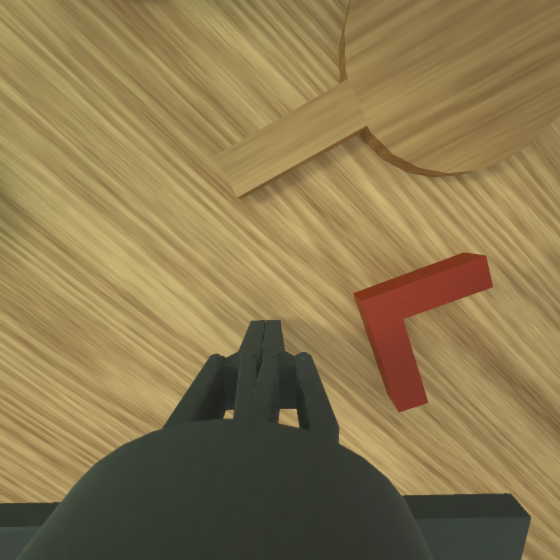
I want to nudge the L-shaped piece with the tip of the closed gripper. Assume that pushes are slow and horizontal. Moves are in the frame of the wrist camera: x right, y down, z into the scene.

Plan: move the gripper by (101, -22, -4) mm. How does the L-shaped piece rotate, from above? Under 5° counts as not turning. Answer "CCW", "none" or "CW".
CW

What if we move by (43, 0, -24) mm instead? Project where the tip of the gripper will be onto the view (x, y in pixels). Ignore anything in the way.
(339, 345)
